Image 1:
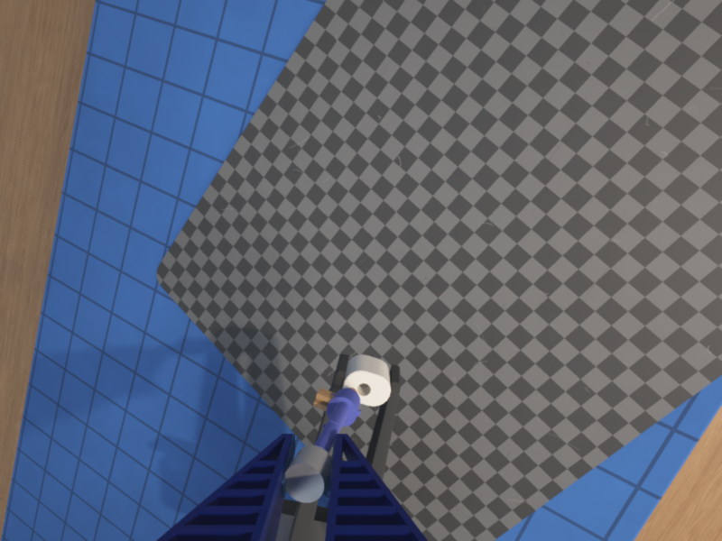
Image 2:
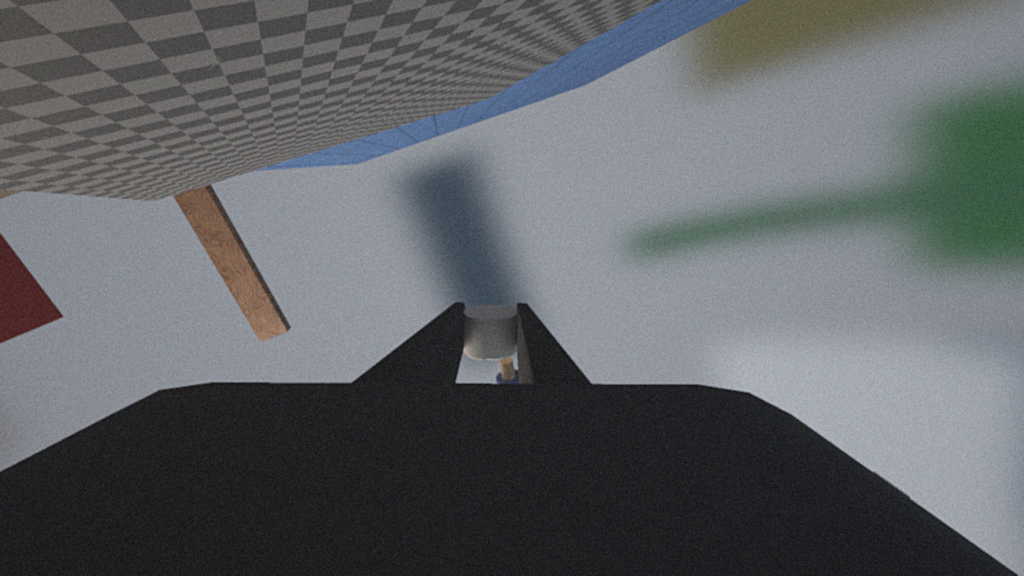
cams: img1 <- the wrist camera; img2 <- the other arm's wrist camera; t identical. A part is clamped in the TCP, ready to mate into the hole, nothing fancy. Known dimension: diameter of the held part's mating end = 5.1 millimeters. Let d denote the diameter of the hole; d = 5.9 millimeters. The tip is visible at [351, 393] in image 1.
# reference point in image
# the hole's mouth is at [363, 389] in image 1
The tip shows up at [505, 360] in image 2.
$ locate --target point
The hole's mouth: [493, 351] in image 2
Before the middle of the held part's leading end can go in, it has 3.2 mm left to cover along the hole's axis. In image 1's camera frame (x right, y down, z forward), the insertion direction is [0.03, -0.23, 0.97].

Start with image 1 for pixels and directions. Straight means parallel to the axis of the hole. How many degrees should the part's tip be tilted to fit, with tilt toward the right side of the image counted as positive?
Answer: -10°
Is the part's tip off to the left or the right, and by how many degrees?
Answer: The right, 10°
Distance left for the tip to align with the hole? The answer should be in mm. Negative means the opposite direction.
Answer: -4.9
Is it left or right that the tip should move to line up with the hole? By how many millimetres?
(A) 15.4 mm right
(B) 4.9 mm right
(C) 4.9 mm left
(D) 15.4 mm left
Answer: B
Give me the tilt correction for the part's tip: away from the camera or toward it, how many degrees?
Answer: Toward the camera, 5°
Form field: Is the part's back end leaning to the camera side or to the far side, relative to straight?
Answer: The back end leans 5° to the camera side.
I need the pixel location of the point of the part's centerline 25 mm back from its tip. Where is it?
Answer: [336, 421]
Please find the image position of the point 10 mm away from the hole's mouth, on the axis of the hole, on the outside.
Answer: [363, 402]
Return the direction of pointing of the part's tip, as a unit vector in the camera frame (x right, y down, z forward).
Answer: [0.19, -0.13, 0.97]
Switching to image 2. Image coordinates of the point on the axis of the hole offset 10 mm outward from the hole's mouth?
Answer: [493, 375]
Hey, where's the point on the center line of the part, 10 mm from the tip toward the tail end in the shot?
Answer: [509, 382]
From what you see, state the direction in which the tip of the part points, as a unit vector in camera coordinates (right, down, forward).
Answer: [-0.15, -0.92, -0.37]
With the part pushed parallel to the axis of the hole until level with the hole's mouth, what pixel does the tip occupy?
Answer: [506, 353]
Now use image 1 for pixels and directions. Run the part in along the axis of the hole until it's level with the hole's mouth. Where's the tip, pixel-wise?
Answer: [352, 389]
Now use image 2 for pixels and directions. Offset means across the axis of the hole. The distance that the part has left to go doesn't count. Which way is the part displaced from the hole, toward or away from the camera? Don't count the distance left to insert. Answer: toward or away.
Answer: toward
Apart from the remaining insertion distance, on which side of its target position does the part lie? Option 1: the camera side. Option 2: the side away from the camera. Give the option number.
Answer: 1
